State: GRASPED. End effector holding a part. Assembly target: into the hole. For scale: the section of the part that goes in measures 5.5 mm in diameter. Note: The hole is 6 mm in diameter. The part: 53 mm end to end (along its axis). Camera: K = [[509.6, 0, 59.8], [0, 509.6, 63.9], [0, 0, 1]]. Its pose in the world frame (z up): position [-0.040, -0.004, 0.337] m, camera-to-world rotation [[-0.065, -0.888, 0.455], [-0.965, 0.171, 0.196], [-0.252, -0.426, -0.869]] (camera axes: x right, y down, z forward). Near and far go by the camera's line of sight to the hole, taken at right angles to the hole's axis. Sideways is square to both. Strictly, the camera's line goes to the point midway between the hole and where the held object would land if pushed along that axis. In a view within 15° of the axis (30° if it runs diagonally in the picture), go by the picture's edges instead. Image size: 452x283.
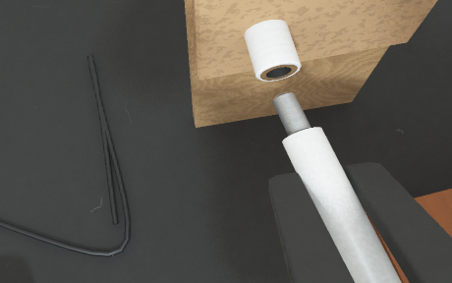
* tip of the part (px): [282, 95]
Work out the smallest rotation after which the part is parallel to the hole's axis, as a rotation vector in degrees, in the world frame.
[0, 0, -8]
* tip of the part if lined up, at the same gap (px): [283, 88]
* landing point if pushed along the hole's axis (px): [277, 79]
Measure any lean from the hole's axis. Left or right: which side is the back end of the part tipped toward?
Right
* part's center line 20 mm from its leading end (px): [319, 171]
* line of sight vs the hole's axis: 68°
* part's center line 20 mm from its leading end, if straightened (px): [306, 174]
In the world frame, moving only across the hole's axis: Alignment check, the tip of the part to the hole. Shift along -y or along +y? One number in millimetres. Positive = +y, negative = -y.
0.2
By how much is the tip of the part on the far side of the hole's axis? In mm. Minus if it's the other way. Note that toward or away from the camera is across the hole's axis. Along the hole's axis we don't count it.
4.5
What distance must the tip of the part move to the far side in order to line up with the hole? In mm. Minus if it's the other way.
-4.5
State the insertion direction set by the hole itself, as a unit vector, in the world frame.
[1.00, 0.02, 0.00]
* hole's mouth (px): [278, 72]
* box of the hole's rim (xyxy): [266, 66, 291, 77]
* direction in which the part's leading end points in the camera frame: [-0.22, -0.85, 0.48]
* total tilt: 8°
